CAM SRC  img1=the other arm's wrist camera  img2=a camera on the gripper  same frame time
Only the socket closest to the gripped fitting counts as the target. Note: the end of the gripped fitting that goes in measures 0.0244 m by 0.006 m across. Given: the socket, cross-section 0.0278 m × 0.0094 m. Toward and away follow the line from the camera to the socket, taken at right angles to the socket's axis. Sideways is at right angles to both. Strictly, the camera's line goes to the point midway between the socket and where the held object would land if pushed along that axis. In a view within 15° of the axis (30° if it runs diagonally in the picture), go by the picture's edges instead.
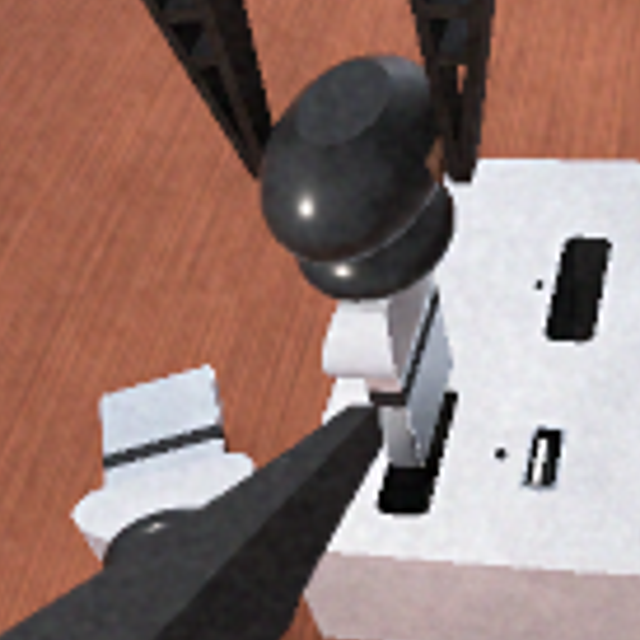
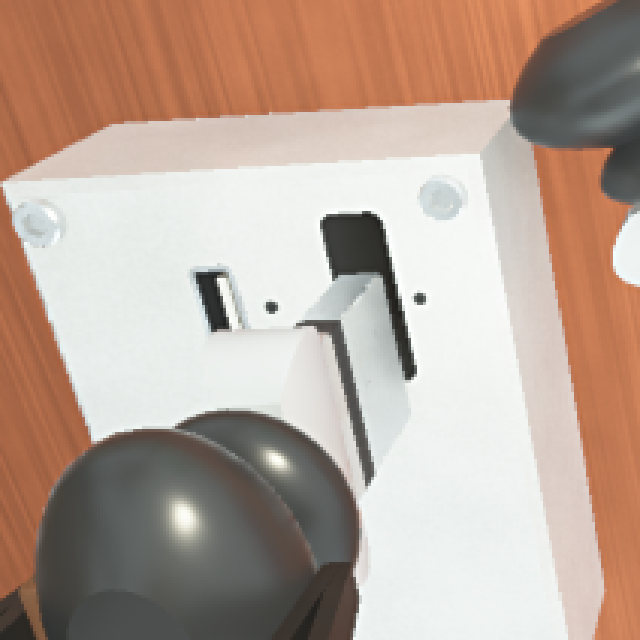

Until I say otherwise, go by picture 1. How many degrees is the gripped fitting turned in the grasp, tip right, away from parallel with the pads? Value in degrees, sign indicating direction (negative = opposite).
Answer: 0
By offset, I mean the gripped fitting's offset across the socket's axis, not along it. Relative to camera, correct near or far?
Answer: Near
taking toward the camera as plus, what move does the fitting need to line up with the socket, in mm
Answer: +6 mm
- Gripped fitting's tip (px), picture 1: x=422, y=414
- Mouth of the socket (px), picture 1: x=417, y=449
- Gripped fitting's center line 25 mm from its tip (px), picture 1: x=396, y=314
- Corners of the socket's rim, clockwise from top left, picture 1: x=409, y=387, x=460, y=389, x=427, y=517, x=373, y=513
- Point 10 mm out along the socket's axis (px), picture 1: x=407, y=412
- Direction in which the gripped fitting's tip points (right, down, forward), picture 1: [0.06, 0.65, 0.76]
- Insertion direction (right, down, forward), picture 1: [0.06, 0.65, 0.76]
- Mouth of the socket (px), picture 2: x=369, y=300
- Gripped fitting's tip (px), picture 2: x=377, y=345
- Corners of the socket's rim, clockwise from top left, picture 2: x=316, y=214, x=381, y=210, x=419, y=381, x=358, y=384
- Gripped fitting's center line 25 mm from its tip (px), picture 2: x=312, y=435
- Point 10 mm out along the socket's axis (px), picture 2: x=345, y=331
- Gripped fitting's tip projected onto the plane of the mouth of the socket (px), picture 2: x=381, y=340
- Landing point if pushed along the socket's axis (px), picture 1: x=424, y=419
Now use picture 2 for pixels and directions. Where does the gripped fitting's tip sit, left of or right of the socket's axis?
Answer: Right
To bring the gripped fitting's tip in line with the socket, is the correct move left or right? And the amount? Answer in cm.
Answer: 0.5 cm left
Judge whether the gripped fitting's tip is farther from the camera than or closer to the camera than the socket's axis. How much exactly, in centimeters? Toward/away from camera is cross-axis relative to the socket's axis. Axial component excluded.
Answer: 0.5 cm farther
